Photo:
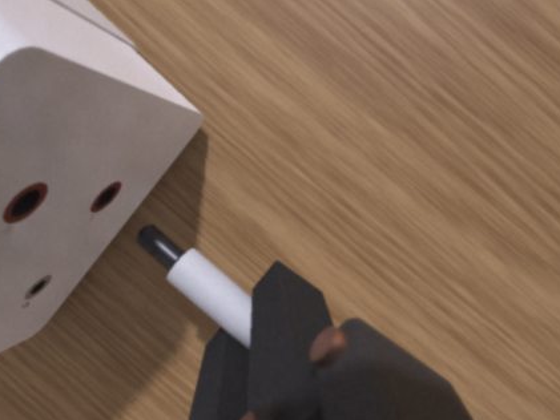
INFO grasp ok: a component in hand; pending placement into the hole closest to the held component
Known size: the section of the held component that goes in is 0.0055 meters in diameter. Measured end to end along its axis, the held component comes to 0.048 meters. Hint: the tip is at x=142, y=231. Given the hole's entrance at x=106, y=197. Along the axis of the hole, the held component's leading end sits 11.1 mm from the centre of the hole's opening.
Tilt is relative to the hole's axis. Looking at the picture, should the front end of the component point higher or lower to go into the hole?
higher

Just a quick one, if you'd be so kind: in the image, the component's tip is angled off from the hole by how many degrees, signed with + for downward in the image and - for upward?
+2°

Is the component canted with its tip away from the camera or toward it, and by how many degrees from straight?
Tip away from the camera, 3°

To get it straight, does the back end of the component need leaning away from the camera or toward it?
Away from the camera

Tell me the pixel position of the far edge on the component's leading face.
x=144, y=233

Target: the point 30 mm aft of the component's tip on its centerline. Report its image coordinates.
x=246, y=321

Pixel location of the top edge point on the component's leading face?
x=148, y=224

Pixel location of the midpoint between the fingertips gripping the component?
x=262, y=320

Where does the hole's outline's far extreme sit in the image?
x=109, y=200

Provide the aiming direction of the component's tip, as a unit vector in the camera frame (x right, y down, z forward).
[-0.76, -0.65, 0.03]

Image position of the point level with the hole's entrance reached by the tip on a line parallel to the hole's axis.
x=105, y=196

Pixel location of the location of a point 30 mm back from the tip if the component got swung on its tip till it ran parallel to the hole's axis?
x=243, y=324
